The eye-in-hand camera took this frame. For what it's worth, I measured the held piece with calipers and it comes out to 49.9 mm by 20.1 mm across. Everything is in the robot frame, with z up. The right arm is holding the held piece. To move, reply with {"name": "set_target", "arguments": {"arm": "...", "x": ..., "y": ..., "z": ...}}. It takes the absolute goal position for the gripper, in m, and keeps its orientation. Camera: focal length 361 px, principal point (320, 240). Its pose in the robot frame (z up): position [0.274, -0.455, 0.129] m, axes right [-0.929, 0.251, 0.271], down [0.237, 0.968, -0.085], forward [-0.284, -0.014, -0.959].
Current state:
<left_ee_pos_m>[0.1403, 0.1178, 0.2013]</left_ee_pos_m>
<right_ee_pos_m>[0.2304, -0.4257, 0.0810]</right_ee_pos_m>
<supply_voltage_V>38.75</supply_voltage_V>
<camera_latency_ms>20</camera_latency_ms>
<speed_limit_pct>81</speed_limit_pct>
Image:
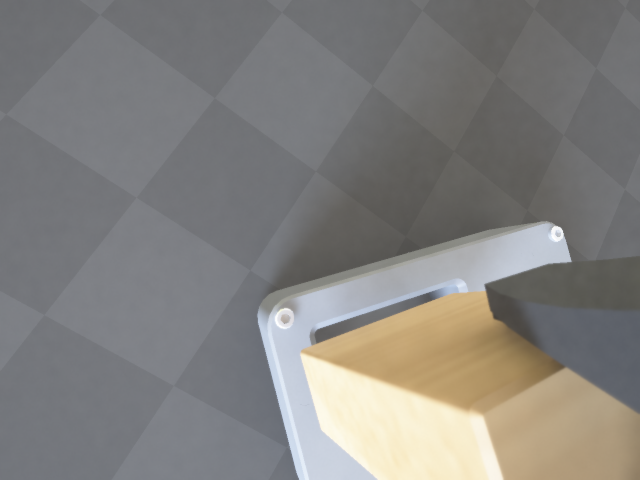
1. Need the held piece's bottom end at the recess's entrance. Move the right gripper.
{"name": "set_target", "arguments": {"arm": "right", "x": 0.2216, "y": -0.4249, "z": 0.0692}}
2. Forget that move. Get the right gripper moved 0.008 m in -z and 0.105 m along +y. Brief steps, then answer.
Now at [0.2304, -0.4257, 0.0810]
Move by [0.0000, 0.1050, -0.0080]
x: 0.2304 + 0.0000 = 0.2304
y: -0.4257 + 0.1050 = -0.3207
z: 0.0810 - 0.0080 = 0.0730
Answer: {"name": "set_target", "arguments": {"arm": "right", "x": 0.2304, "y": -0.3207, "z": 0.0730}}
